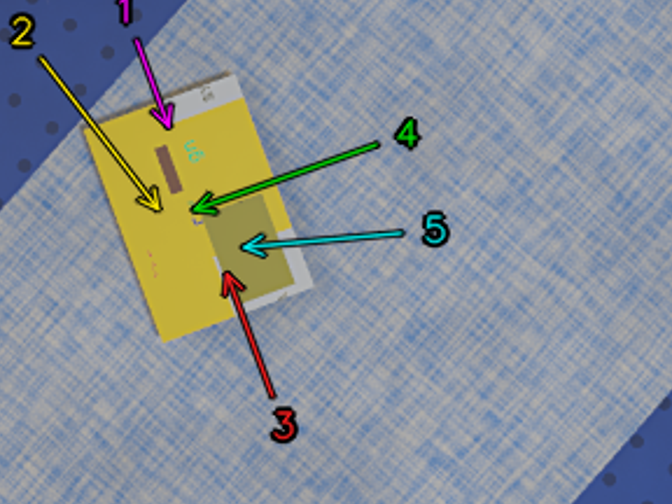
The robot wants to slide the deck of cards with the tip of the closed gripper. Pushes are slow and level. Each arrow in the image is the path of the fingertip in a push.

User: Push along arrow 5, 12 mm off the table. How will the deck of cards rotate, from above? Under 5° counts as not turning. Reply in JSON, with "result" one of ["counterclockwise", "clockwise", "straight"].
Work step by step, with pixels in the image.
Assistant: The push goes from [401, 233] to [244, 247].
In the image, it goes mostly left.
The center of mass is at [199, 207].
The push's line passes below the center of mass.
Pushing left, below the center of mass, turns it clockwise.
Answer: {"result": "clockwise"}
